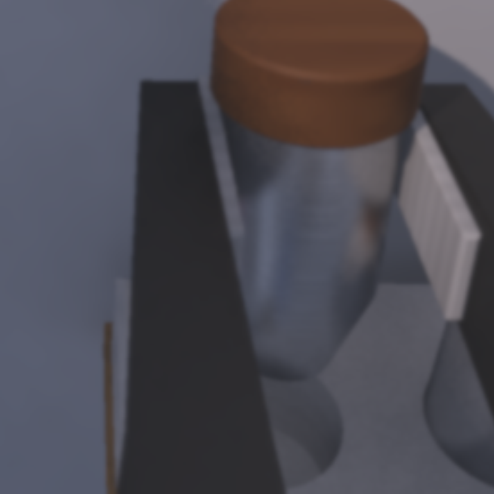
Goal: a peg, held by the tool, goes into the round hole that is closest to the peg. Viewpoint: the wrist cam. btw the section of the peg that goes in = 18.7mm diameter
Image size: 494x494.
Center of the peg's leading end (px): (281, 345)
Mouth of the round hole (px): (260, 416)
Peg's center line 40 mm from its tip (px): (318, 39)
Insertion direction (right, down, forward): [0.00, 0.82, 0.57]
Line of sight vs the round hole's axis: 37°
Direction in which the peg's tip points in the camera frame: [0.00, 0.89, 0.46]
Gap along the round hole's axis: 9 mm
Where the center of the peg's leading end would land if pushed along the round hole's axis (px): (272, 395)
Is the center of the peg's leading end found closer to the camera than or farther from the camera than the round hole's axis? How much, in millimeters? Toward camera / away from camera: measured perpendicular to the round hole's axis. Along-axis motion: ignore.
Farther, 3 mm
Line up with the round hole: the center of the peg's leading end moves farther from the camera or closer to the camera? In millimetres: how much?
Closer, 3 mm
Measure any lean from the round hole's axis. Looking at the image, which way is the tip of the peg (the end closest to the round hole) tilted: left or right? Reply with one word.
right
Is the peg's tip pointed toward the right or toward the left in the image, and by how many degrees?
Toward the right, 2°
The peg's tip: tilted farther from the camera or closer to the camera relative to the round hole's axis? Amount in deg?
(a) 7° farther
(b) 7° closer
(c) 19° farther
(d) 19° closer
b
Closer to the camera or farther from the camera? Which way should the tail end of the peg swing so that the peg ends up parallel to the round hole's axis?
Closer
